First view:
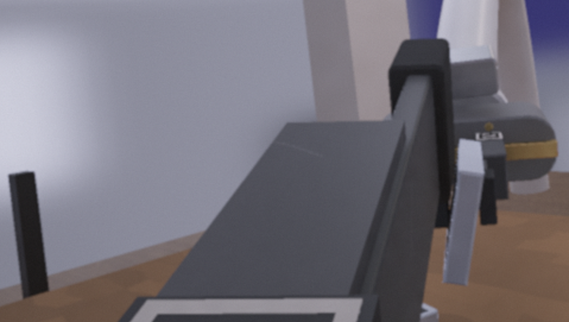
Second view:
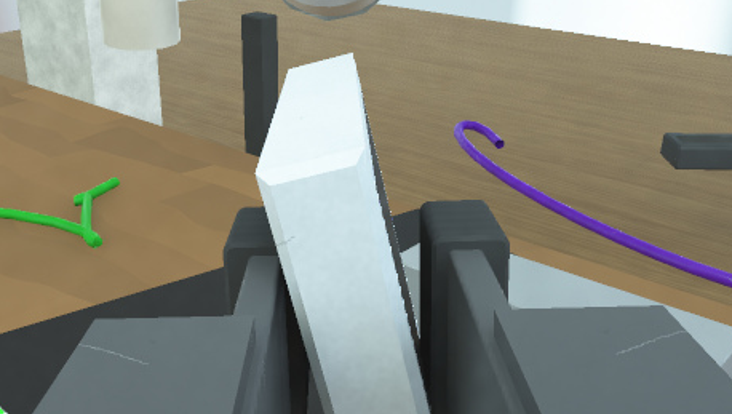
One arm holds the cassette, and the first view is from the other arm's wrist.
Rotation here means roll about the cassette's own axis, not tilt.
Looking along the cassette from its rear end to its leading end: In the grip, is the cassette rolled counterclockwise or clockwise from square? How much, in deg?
12.1° counterclockwise
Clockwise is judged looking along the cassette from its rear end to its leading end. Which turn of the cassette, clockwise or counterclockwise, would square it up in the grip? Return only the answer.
Clockwise
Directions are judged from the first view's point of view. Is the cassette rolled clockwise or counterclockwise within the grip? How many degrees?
12.1° clockwise
